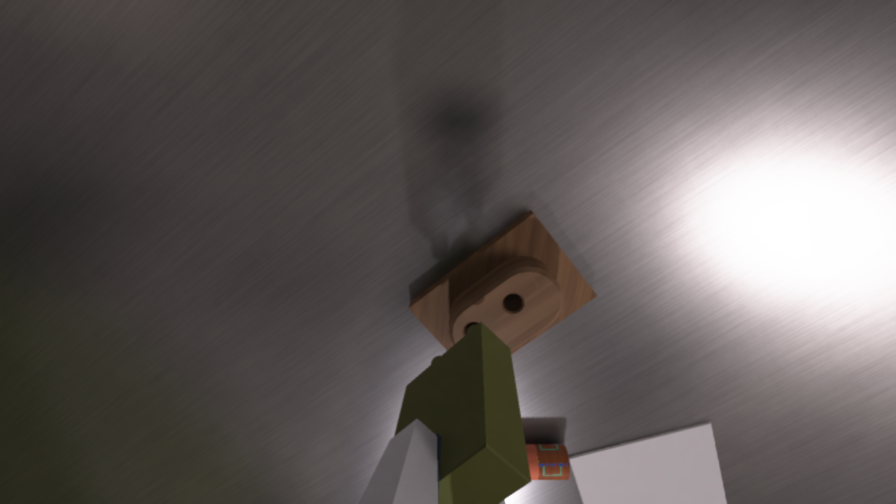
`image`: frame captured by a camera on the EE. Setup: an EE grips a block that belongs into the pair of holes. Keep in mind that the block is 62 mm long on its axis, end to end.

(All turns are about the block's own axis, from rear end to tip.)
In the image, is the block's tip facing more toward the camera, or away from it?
away
